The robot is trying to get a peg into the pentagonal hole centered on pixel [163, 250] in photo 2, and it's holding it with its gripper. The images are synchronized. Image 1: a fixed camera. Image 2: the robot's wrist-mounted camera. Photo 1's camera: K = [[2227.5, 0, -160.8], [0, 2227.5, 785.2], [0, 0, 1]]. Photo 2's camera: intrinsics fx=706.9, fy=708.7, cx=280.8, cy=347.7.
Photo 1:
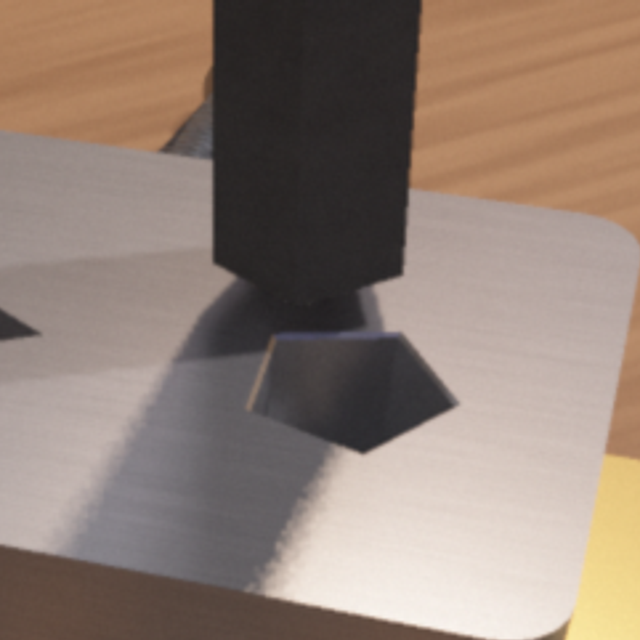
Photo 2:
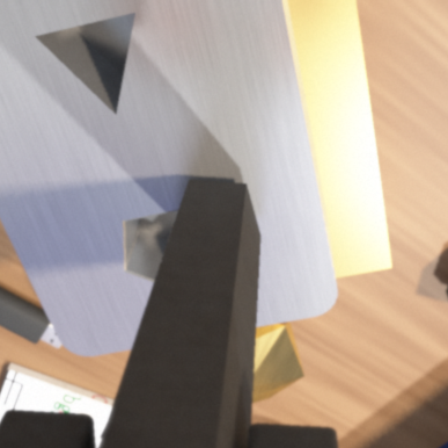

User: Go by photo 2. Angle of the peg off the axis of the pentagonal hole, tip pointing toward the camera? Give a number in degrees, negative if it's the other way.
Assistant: -5
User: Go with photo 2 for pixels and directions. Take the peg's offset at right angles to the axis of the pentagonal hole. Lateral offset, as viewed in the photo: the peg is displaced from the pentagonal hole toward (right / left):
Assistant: Right
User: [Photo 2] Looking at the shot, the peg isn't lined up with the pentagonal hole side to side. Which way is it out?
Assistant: Right
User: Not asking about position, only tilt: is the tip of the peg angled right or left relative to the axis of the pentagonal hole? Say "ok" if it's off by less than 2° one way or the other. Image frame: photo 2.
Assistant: ok
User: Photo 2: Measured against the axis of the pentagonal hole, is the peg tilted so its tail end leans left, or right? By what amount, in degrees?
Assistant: 1° left
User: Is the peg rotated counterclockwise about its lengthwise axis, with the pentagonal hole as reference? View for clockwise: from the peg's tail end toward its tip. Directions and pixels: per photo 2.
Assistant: no
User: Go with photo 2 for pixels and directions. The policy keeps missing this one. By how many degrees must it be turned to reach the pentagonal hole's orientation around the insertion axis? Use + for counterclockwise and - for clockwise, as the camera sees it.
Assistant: 16°
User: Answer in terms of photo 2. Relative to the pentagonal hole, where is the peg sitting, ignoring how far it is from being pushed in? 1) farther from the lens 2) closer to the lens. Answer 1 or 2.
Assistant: 2
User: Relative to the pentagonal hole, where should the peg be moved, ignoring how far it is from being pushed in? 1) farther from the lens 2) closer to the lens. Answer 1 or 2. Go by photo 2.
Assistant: 1
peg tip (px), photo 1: [311, 255]
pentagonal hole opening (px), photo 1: [348, 385]
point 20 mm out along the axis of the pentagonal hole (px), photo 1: [377, 196]
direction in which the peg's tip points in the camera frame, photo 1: [0.12, 0.71, 0.70]
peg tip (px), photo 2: [216, 218]
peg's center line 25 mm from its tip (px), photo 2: [206, 272]
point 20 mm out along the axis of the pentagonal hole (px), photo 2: [149, 301]
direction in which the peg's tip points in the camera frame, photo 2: [0.00, -0.52, 0.85]
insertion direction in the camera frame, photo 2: [-0.01, -0.59, 0.81]
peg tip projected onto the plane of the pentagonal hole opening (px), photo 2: [218, 209]
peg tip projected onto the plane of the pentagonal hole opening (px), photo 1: [306, 291]
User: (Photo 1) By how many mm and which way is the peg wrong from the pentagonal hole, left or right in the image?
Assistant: 5.1 mm left
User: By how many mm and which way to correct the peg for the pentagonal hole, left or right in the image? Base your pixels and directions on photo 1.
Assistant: 5.1 mm right
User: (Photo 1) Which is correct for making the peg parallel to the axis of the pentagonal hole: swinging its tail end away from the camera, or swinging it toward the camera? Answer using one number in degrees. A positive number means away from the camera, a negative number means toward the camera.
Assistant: -1
